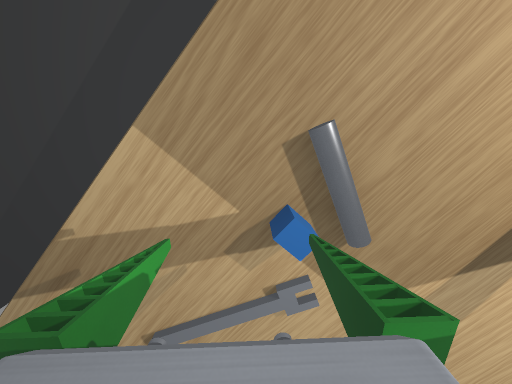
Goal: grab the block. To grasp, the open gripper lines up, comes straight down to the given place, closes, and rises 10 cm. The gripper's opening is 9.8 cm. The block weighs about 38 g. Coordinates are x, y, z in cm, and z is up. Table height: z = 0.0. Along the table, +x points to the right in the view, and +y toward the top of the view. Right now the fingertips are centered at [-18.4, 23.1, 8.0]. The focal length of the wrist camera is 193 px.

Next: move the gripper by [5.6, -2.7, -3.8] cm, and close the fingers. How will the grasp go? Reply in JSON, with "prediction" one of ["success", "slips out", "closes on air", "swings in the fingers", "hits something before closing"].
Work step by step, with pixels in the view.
Open fingertips: [250, 245] and [354, 242]
Their height above the table: 4.2 cm
Way in: clear.
Between the pads: nothing. They close 0.4 cm short of it.
Answer: {"prediction": "closes on air"}
